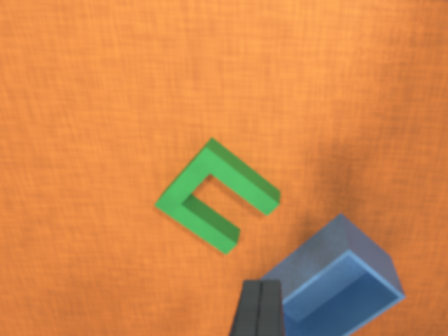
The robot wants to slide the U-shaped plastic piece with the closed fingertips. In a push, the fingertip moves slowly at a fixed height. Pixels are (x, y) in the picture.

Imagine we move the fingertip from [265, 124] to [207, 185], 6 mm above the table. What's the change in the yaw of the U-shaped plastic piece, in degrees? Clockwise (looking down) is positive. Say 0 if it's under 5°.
-15
